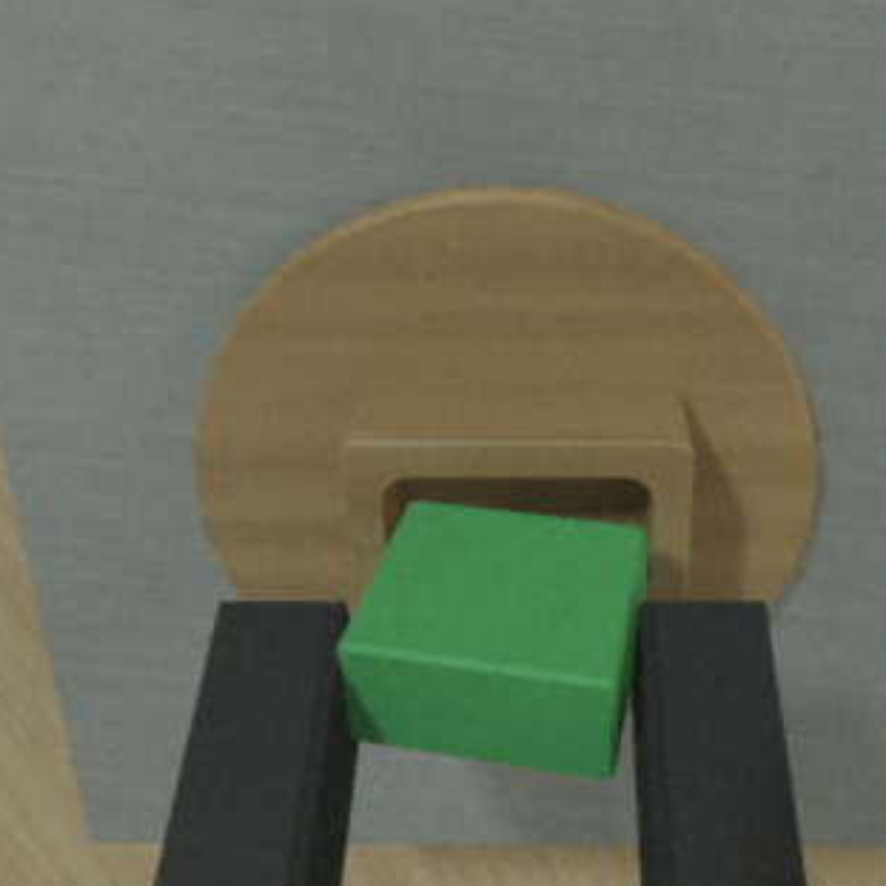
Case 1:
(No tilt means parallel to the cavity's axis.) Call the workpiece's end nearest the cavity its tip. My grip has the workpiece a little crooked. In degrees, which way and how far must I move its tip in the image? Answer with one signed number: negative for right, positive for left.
10°
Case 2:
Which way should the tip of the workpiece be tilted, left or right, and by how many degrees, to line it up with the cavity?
Left, 10 degrees
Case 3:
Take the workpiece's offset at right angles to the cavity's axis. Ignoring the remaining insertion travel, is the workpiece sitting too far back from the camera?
No.
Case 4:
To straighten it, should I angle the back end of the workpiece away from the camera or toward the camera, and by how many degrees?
Toward the camera, 6 degrees
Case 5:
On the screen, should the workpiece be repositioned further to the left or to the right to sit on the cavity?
It should be repositioned further to the left.
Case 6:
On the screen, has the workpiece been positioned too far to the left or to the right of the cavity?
It has been positioned too far to the right.
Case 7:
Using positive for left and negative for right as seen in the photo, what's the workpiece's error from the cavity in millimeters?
-1.1 mm
